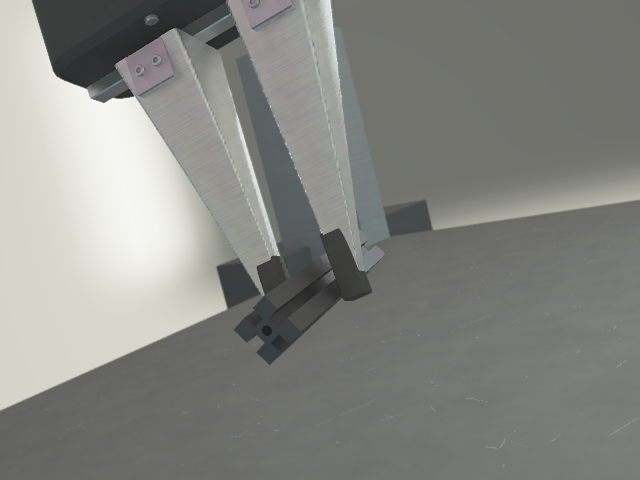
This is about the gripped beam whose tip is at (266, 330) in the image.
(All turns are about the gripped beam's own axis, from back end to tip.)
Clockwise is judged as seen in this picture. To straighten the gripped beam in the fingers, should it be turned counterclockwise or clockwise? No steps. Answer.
Clockwise

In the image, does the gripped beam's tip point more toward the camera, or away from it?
Toward

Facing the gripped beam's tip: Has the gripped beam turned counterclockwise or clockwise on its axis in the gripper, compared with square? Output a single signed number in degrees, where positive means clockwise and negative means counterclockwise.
-22

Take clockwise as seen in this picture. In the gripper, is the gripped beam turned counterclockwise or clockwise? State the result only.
Counterclockwise
